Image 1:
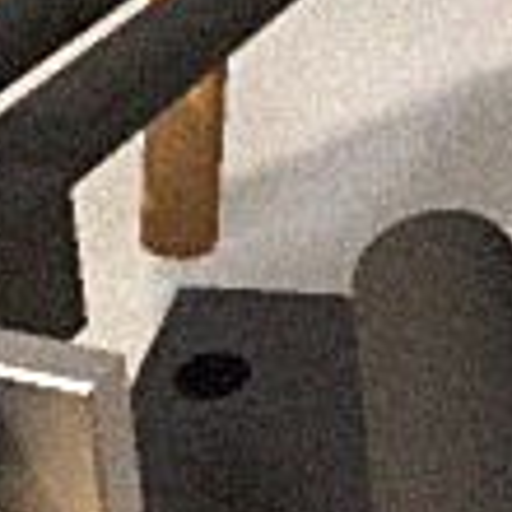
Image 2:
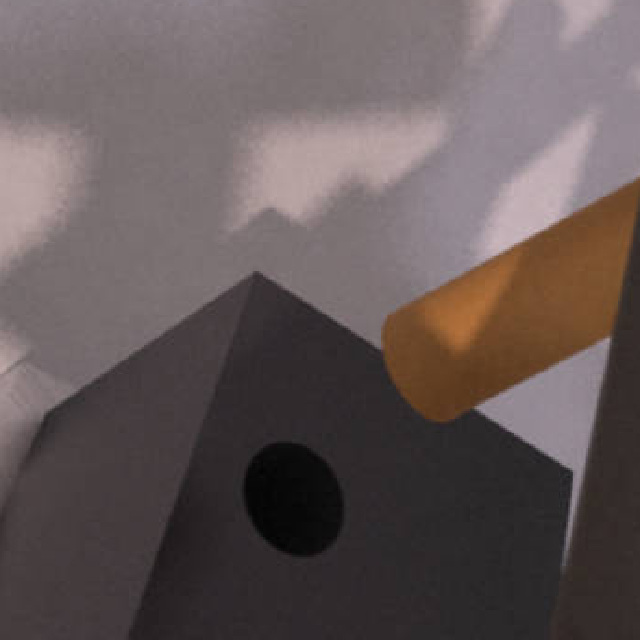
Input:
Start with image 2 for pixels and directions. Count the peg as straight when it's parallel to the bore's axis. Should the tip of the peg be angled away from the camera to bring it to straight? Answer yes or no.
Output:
yes
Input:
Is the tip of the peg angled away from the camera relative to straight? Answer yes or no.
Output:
no
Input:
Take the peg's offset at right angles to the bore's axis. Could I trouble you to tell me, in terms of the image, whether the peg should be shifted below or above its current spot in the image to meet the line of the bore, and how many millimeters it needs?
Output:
Below, 5 mm
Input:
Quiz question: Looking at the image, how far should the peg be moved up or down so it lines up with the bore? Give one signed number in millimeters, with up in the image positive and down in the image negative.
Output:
-5 mm
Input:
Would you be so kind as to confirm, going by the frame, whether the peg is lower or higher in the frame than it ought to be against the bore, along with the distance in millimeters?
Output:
Higher, 5 mm
